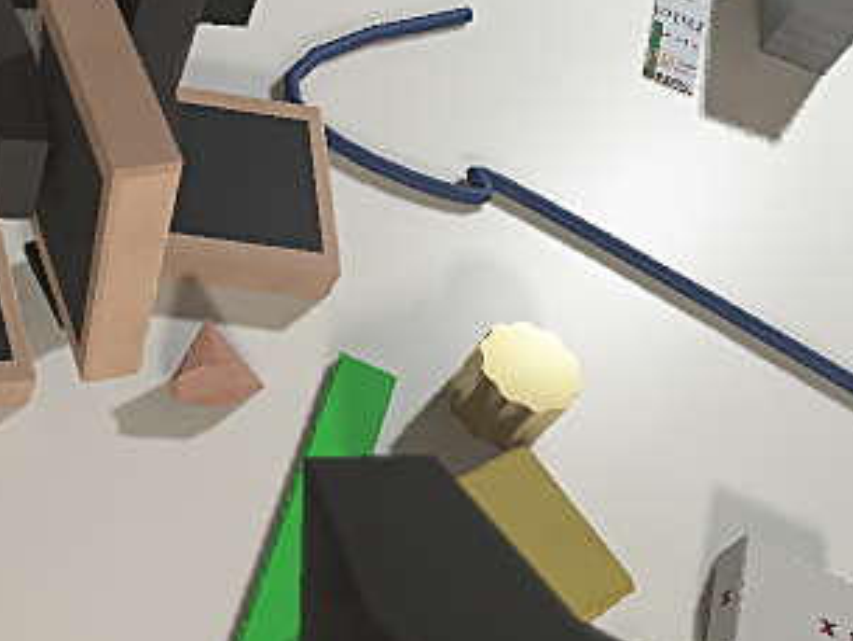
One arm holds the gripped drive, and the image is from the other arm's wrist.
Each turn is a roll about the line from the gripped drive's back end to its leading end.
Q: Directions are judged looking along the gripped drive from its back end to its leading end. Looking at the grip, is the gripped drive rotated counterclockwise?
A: no
